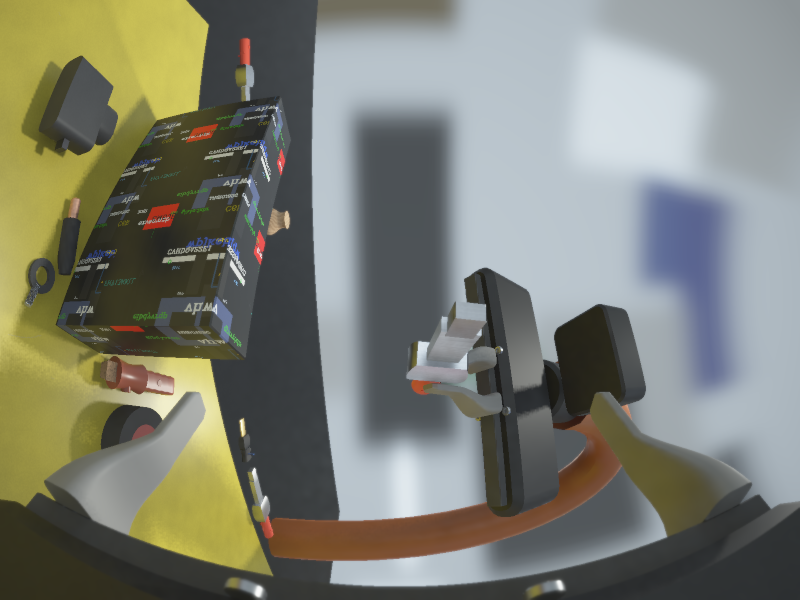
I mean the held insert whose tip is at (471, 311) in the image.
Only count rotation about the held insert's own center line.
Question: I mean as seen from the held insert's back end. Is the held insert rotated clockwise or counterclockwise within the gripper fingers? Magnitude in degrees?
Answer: 7 deg counterclockwise
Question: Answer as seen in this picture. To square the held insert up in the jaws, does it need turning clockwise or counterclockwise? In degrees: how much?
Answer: 7 deg counterclockwise
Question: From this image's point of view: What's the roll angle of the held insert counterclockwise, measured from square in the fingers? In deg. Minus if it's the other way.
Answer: -7
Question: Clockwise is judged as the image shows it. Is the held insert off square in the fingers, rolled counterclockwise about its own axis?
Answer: No
